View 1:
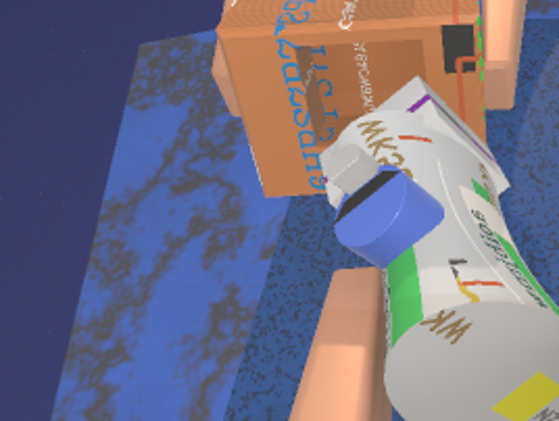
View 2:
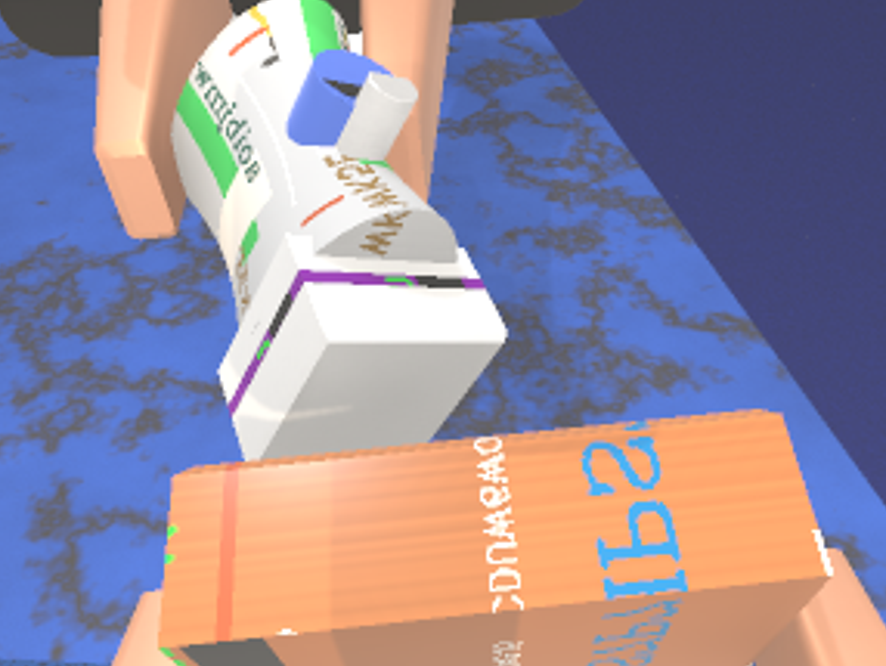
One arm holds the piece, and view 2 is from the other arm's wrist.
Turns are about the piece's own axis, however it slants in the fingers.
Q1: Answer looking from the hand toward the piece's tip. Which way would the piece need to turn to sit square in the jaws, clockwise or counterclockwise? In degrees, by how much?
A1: 31.9 degrees clockwise
